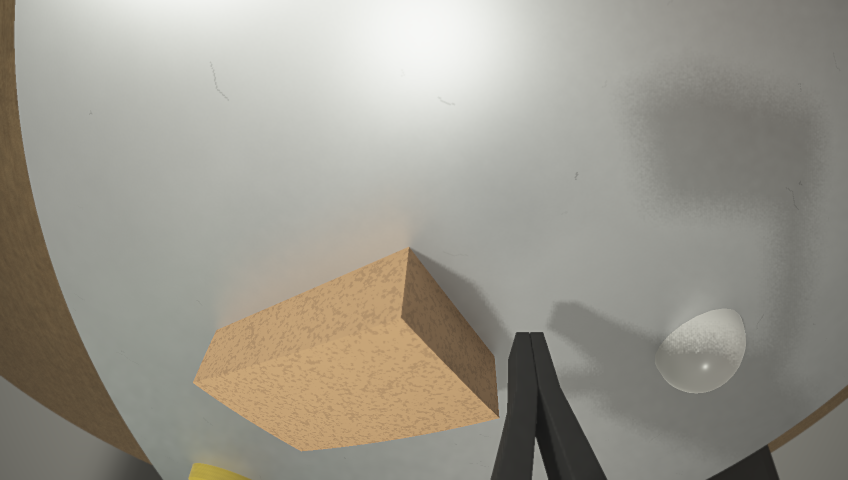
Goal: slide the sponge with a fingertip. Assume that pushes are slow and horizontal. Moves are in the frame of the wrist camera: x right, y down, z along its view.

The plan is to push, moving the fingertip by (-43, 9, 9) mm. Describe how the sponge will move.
It slides, and turns counterclockwise by about 5° (seen from above).
